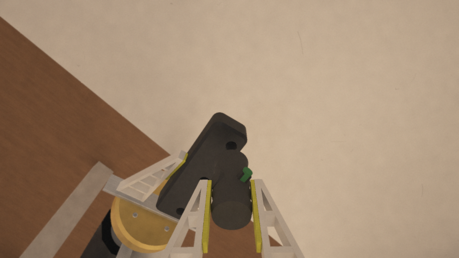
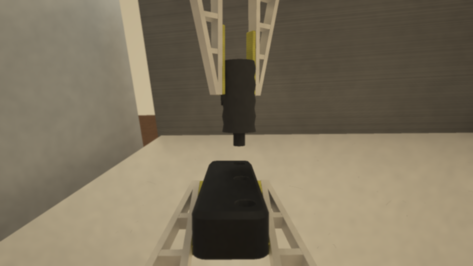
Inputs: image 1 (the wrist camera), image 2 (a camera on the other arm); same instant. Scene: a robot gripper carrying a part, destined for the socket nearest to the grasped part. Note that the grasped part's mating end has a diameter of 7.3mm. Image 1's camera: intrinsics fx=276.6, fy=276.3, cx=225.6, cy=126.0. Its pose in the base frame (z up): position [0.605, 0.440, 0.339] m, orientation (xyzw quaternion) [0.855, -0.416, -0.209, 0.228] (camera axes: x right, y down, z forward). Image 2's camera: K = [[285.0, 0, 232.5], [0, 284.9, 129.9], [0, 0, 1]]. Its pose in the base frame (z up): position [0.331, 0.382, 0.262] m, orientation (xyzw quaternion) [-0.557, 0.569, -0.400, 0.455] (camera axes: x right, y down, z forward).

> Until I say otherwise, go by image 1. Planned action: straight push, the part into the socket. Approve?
Yes. It's lined up and straight, so guide it straight in.
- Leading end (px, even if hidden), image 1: (231, 155)
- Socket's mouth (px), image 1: (231, 146)
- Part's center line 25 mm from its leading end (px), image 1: (231, 180)
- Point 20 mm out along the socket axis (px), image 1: (231, 163)
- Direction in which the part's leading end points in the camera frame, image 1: [0.02, -0.47, 0.88]
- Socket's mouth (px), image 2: (239, 163)
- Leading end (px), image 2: (239, 145)
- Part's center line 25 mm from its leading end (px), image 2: (238, 105)
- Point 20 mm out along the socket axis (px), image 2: (239, 131)
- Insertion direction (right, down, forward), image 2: [0.00, 1.00, 0.09]
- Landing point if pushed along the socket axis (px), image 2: (239, 163)
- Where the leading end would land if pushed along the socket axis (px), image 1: (231, 146)

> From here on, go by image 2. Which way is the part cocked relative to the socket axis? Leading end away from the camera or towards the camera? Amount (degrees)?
0°
